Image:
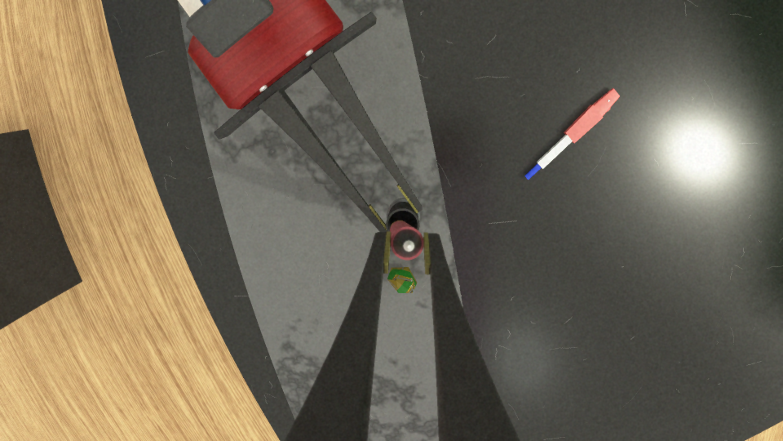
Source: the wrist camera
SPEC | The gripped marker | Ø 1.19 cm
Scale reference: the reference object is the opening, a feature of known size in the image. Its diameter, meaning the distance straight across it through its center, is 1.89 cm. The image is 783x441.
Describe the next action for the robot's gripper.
Swing the gripped marker's rear end 2° left and 7° down in the image, pivoting on its leading end. Then guide it straight in.
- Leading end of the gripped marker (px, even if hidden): (399, 230)
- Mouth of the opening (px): (402, 225)
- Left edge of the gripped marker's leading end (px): (391, 230)
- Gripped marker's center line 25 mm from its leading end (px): (400, 232)
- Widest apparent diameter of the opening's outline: 30 px
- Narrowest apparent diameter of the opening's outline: 29 px
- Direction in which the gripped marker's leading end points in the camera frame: [-0.01, -0.02, 1.00]
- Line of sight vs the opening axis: 9°
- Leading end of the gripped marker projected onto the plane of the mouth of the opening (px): (399, 226)
